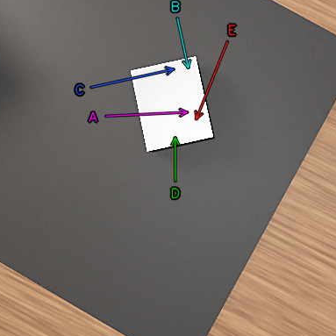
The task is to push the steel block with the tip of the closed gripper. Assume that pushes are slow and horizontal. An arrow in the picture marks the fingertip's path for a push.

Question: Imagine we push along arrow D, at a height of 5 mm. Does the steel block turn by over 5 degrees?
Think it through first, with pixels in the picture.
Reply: The push goes from [175, 181] to [175, 137].
In the picture, it goes mostly up.
The center of mass is at [174, 105].
The push's line passes through the center of mass.
Pushing up, through the center of mass, slides it with almost no turn.
Answer: No
